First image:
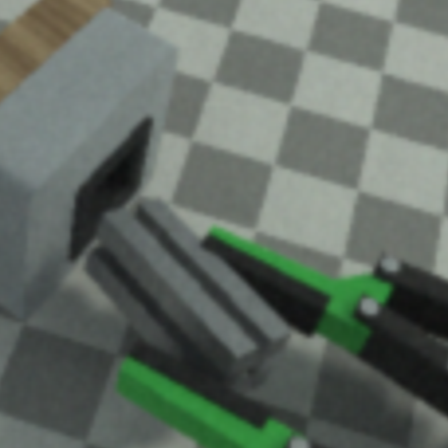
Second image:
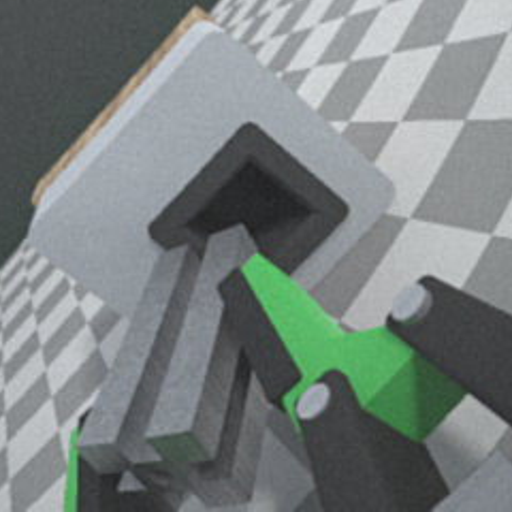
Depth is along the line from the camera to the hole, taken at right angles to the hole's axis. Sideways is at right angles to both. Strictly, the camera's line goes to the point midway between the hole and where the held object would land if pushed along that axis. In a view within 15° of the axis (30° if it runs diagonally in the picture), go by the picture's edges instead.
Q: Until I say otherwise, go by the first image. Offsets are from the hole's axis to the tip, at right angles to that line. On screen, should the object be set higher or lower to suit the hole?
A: higher
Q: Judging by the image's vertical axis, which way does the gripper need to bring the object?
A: Up
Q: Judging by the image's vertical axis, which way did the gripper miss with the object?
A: Down
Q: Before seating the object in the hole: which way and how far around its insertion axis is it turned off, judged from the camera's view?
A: clockwise 18°
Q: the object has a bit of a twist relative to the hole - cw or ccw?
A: cw
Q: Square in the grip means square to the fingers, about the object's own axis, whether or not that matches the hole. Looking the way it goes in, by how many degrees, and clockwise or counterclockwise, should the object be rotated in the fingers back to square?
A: It should be rotated 19° counterclockwise back to square.
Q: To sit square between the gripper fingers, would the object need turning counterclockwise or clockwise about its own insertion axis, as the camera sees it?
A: Counterclockwise
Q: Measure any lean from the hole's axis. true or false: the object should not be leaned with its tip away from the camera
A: true
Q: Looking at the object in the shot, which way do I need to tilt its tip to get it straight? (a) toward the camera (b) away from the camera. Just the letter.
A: a
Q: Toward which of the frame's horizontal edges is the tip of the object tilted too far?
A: Toward the top edge
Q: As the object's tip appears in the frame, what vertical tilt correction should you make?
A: Tip tilted down
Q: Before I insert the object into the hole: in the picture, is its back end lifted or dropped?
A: Dropped
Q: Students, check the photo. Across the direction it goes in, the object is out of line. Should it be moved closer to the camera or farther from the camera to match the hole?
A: Farther
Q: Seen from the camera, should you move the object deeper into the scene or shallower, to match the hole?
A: Deeper
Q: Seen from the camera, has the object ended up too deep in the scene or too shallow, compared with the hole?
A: Too shallow
